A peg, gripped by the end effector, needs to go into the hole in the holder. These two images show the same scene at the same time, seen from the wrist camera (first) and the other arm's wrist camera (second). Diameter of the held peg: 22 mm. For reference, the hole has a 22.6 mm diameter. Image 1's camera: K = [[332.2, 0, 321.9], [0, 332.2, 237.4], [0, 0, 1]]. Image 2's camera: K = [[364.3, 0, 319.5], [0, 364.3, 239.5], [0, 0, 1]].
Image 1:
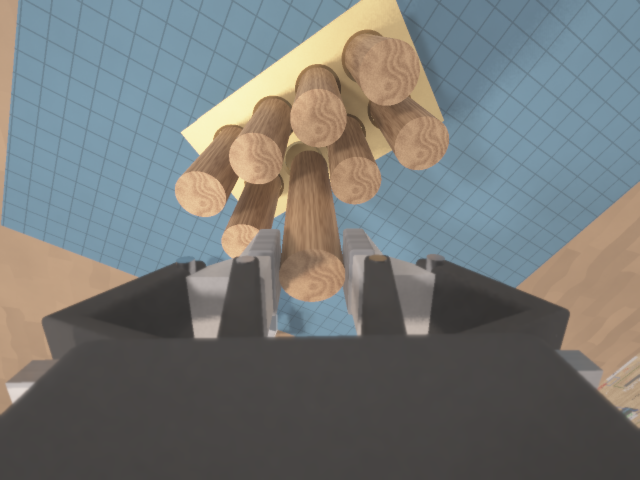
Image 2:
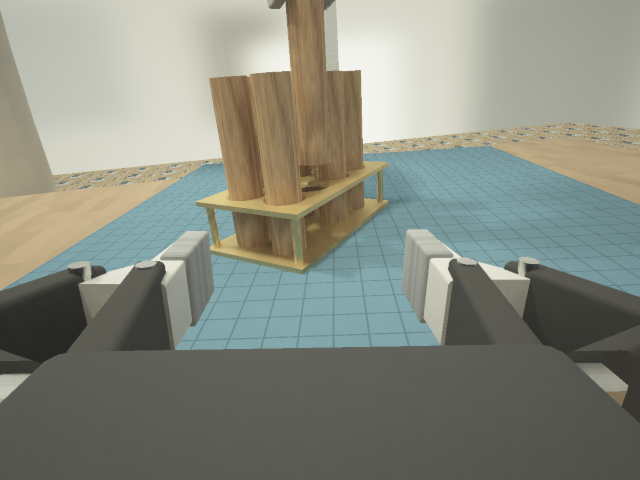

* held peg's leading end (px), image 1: (309, 168)
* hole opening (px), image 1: (302, 161)
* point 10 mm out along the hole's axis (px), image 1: (302, 166)
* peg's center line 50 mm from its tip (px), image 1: (310, 205)
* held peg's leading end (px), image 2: (313, 162)
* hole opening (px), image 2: (310, 186)
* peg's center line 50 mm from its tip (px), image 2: (309, 81)
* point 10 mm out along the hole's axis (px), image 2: (309, 171)
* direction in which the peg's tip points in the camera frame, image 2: [0.05, 0.93, 0.36]
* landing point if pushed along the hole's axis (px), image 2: (315, 185)
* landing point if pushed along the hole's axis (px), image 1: (309, 159)

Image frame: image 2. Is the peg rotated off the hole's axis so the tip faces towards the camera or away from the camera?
towards

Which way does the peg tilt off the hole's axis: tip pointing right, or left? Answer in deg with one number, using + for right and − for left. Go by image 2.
-1

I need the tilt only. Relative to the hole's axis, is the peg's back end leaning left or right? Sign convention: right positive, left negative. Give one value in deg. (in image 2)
1

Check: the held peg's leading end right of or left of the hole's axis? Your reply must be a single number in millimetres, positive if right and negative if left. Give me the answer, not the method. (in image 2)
4

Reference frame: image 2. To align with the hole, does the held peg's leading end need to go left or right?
left

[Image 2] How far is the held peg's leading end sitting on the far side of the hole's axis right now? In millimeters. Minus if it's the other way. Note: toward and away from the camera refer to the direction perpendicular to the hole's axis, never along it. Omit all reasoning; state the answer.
3
